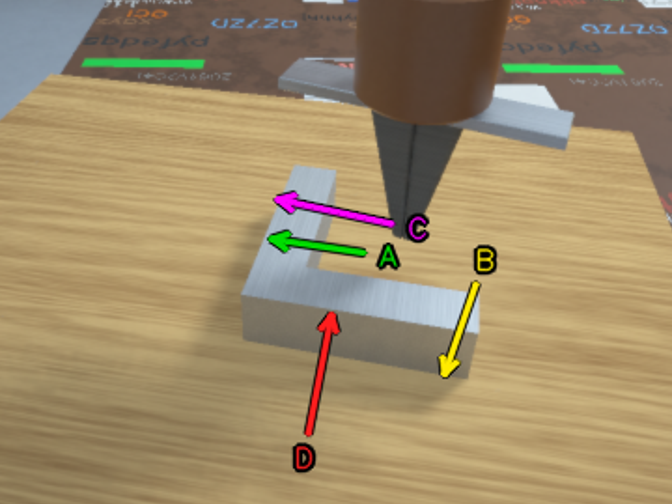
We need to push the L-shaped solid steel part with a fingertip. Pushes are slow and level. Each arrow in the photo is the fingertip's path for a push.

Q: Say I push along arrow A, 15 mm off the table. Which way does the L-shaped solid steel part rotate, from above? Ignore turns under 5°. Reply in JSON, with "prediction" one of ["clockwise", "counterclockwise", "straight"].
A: {"prediction": "counterclockwise"}
